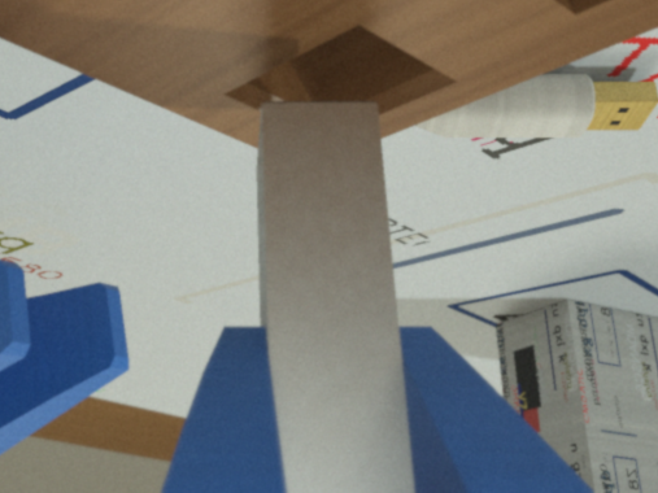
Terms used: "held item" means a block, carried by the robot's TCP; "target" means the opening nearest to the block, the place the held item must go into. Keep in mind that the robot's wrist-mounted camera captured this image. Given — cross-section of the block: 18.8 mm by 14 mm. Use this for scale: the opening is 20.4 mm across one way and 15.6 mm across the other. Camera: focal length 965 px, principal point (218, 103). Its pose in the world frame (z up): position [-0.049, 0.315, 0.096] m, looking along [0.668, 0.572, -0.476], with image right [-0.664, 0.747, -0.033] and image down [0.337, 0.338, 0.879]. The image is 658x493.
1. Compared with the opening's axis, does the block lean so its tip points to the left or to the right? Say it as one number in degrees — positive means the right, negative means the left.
-2
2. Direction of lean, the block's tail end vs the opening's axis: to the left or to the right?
Right
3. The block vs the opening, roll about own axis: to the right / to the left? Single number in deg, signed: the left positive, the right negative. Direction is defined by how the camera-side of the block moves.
42
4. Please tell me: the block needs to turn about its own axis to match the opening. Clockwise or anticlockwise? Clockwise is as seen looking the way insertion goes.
Clockwise
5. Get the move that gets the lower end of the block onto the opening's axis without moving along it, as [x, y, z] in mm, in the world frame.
[-1.4, 3.7, 0.0]
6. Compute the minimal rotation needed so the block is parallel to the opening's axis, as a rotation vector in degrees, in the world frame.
[1, 2, 0]
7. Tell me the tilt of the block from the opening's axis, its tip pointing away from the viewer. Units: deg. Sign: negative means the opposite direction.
0
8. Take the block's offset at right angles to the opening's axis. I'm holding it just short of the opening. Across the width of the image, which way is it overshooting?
To the left.
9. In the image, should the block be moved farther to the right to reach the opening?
Yes
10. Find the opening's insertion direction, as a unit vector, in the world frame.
[0.00, 0.00, -1.00]
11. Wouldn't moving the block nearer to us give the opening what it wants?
No
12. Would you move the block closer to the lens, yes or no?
No
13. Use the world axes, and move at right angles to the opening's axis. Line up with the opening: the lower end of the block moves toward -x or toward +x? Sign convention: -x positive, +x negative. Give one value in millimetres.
1.4
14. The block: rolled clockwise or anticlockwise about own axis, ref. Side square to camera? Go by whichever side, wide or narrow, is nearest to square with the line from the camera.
Clockwise
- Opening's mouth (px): (338, 88)
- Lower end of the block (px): (312, 134)
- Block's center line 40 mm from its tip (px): (331, 460)
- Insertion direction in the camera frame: [0.03, -0.88, 0.48]
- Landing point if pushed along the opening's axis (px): (312, 82)
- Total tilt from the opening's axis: 2 degrees
